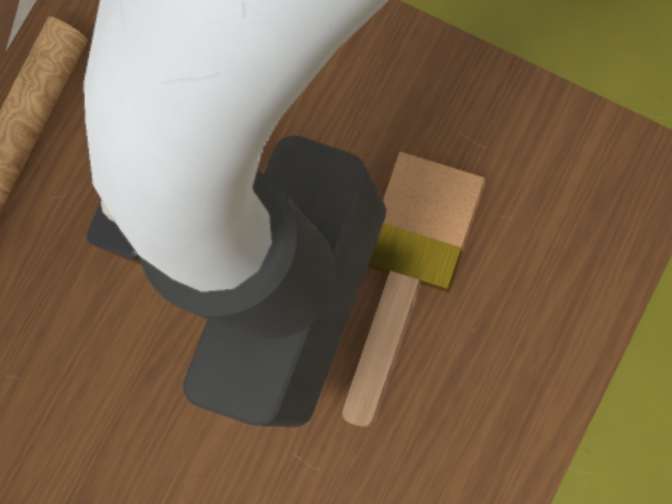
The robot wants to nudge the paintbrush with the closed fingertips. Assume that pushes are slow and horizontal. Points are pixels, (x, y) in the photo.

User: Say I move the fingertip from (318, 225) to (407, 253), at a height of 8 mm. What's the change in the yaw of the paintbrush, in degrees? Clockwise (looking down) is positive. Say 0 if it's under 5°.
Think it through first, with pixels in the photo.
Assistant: In the photo, it goes mostly right.
The center of mass is at (409, 267).
The push's line passes above the center of mass.
Pushing right, above the center of mass, turns it clockwise.
Answer: 11
